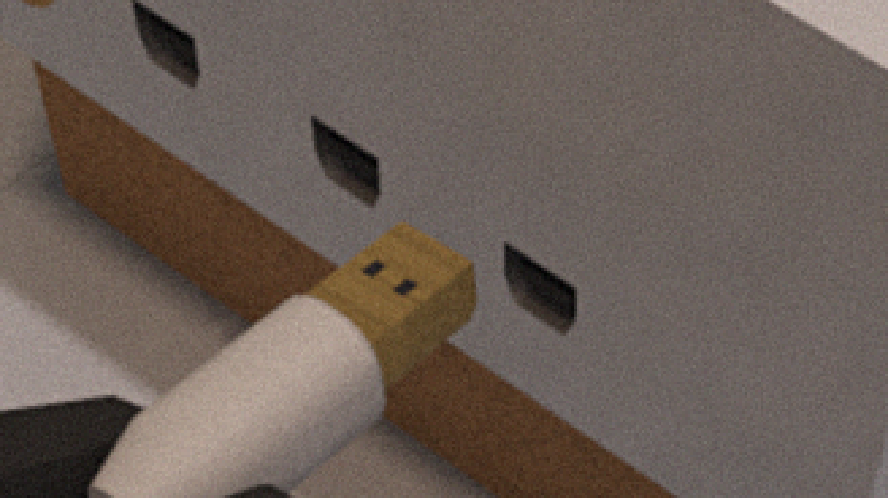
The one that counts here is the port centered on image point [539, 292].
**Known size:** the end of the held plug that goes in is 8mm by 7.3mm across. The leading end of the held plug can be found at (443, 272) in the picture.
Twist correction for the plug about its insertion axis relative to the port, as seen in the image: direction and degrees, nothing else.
clockwise 7.6°

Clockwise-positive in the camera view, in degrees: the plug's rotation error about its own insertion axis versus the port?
-7.6°

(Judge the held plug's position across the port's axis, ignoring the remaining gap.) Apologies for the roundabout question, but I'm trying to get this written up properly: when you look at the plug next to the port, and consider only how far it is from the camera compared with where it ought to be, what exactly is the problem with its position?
It's too close to the camera

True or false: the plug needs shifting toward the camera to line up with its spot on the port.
False

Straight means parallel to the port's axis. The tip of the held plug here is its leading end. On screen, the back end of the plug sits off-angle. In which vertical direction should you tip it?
Down

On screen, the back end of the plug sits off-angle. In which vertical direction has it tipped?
Up

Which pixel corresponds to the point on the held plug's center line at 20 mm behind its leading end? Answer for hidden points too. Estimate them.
(266, 412)

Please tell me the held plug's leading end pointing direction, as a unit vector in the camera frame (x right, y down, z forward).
[0.64, -0.60, 0.48]

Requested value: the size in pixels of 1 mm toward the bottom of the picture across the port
11.3

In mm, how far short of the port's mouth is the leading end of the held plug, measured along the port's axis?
11 mm

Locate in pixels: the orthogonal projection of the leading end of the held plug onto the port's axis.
(459, 365)

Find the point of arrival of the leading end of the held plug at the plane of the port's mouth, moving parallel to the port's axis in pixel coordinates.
(528, 198)
